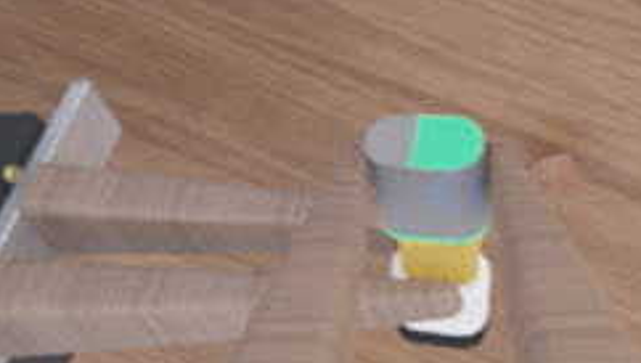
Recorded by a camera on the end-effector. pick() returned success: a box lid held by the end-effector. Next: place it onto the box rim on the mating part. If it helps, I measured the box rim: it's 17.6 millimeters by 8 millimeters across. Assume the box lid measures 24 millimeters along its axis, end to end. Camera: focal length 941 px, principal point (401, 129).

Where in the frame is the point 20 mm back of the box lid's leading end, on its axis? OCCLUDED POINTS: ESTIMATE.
(425, 156)

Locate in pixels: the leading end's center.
(436, 217)

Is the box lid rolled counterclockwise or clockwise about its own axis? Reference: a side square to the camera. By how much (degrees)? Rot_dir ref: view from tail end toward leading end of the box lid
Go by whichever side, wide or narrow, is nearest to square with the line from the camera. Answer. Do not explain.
Clockwise, 16°

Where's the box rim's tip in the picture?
(439, 228)

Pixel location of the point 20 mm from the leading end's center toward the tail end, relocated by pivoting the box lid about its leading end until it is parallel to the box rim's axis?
(434, 157)

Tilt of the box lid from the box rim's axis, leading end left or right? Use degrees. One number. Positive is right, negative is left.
5

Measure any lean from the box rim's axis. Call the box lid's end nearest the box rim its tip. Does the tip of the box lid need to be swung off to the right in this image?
No.

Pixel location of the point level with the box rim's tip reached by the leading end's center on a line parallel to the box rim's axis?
(436, 238)

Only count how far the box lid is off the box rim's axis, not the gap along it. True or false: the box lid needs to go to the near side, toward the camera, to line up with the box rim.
False

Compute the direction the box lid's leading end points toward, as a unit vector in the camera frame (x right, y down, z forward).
[0.13, 0.66, 0.74]

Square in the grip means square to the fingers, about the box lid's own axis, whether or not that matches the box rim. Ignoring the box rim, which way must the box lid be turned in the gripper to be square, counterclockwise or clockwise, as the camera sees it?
It must be turned counterclockwise in the gripper.
